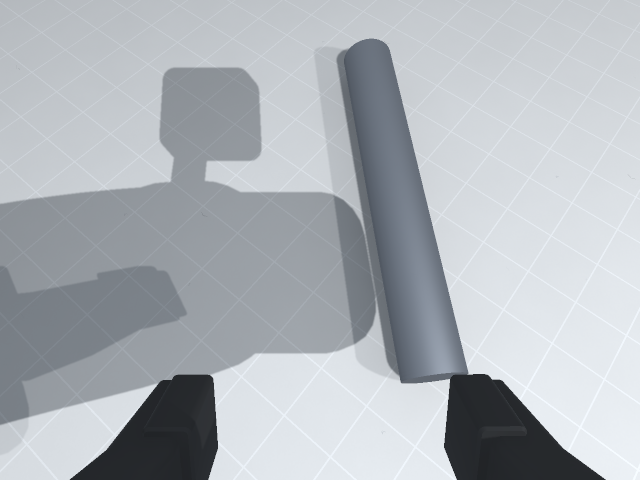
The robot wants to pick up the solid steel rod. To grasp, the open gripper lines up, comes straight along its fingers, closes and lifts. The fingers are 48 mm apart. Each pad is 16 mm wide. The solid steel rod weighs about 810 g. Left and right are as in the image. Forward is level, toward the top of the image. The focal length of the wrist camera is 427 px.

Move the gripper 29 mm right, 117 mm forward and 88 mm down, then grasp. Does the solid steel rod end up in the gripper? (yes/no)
yes

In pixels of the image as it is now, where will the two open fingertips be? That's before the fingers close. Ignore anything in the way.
(334, 177) and (427, 177)

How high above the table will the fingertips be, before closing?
10 mm

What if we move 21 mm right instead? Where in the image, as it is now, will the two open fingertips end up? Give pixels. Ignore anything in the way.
(317, 412) and (546, 412)

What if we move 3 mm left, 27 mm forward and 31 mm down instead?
(239, 322) and (398, 322)
